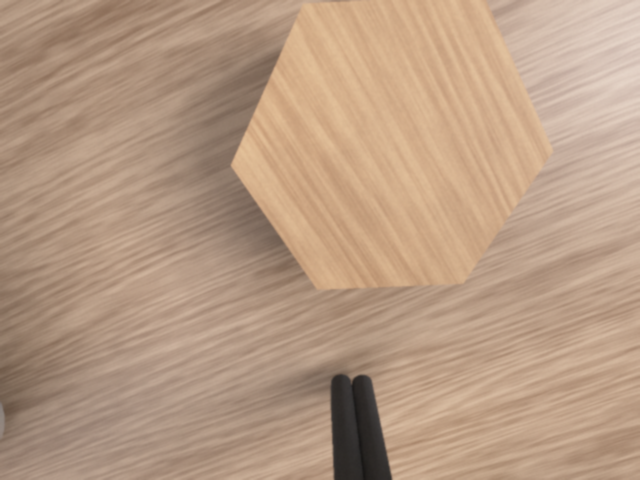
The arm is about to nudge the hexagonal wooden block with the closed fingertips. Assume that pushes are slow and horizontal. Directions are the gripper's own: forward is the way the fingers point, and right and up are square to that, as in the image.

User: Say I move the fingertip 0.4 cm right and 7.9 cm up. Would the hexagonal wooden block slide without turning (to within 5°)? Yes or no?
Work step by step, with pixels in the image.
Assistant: The push goes from [350, 388] to [378, 147].
In the image, it goes mostly up.
The center of mass is at [380, 152]. Projected to the push's height, it's at [375, 150].
The push's line passes through the center of mass.
Pushing up, through the center of mass, slides it with almost no turn.
Answer: Yes
